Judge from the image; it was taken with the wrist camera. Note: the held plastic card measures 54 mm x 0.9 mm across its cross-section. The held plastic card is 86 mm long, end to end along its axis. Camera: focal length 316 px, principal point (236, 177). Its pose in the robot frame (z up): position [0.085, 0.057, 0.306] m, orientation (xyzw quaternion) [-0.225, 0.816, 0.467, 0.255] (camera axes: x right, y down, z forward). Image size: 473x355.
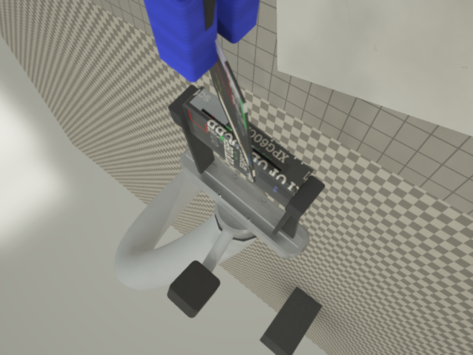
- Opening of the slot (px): (240, 138)
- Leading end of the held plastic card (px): (234, 135)
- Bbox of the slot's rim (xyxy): [201, 108, 280, 170]
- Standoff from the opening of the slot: 4 mm
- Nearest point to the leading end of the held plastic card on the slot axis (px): (240, 135)
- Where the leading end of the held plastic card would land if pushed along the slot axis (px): (235, 138)
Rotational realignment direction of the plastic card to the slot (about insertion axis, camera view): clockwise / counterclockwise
counterclockwise
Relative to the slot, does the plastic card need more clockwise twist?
No.
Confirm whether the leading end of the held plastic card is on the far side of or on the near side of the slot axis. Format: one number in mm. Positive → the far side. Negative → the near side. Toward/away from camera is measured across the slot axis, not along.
0
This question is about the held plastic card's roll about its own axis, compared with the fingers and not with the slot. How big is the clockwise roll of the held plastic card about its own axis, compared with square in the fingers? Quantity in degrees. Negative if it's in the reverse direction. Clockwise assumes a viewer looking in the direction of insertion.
28
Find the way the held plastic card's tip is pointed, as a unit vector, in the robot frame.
[0.00, 0.95, -0.33]
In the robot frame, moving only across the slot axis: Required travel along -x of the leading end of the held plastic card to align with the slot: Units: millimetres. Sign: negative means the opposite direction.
2
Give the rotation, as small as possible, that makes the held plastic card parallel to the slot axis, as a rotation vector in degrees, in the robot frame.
[6, 0, 0]
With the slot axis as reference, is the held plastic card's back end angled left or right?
Left
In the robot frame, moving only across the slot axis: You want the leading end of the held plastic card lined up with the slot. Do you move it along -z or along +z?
-z
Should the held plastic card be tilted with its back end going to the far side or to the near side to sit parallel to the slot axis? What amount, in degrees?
Far side, 5°
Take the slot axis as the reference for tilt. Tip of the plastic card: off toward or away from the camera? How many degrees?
Away, 5°
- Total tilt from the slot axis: 6°
